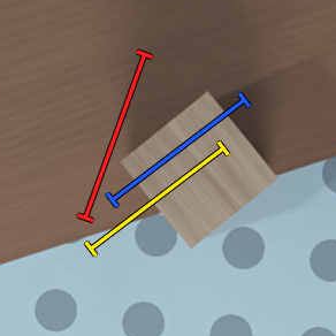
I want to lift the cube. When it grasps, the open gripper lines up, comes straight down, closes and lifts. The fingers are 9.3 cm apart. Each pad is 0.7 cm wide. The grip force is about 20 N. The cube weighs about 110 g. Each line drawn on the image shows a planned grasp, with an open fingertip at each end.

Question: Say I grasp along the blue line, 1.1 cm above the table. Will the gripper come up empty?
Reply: No
